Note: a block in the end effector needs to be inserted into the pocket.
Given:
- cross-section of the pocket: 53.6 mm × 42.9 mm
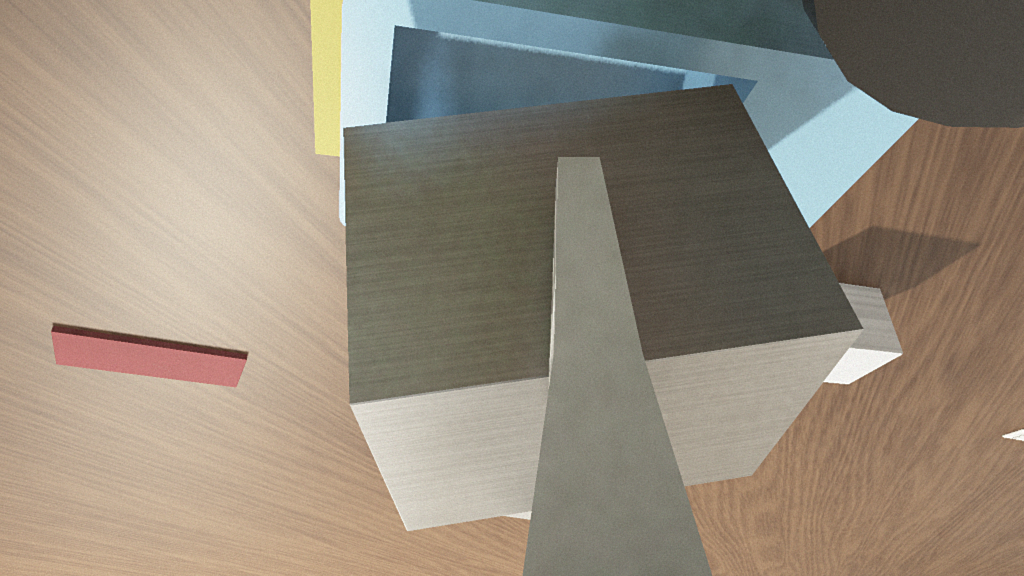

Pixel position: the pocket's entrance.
(547, 155)
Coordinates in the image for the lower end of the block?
(538, 210)
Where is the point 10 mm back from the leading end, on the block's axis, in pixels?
(550, 259)
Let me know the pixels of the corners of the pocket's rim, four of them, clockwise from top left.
(394, 25), (758, 80), (648, 241), (377, 215)
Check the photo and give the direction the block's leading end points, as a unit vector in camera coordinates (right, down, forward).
[-0.16, -0.80, 0.57]
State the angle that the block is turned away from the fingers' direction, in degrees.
11°
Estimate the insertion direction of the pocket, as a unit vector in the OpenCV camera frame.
[-0.04, -0.86, 0.51]
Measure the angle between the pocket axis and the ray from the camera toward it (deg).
49°
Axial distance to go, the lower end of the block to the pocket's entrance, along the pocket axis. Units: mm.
11.5 mm
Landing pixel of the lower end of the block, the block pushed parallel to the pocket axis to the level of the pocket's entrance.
(534, 154)
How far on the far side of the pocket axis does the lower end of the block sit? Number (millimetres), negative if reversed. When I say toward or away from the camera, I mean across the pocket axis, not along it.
-0.6
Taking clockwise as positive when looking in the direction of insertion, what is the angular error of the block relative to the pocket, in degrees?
-13°
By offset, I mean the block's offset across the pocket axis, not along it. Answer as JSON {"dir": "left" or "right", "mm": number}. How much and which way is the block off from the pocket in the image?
{"dir": "left", "mm": 2.1}
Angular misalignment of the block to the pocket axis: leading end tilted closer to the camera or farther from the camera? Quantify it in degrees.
Farther, 4°
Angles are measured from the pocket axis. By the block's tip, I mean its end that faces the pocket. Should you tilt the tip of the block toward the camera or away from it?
toward
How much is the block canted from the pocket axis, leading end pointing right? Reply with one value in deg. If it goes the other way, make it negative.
-7
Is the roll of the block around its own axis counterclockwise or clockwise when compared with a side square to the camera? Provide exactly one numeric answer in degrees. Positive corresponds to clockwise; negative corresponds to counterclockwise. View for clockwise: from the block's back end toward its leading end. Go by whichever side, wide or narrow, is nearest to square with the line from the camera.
+10
